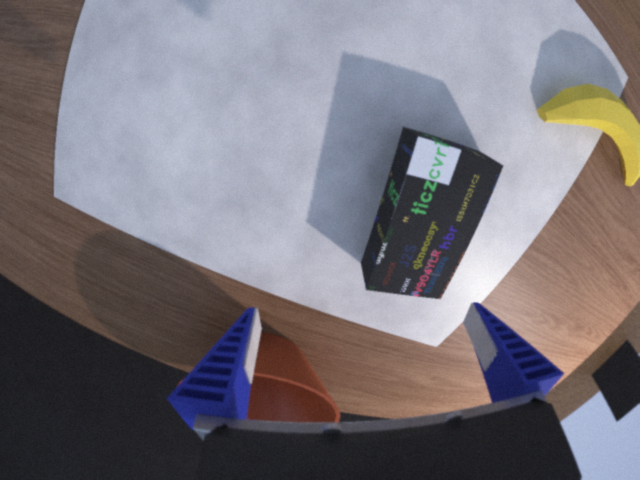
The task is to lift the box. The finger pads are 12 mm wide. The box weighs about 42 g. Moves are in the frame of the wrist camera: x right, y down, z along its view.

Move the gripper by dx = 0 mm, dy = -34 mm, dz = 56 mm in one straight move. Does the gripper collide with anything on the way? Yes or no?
Yes

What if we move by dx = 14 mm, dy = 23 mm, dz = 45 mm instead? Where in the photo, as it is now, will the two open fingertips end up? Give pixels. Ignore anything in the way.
(300, 337) and (449, 331)

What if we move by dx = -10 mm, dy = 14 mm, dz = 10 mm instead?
(243, 341) and (434, 338)

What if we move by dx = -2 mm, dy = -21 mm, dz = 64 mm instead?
(277, 258) and (419, 257)

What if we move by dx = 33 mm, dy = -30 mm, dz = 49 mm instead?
(335, 242) and (477, 242)
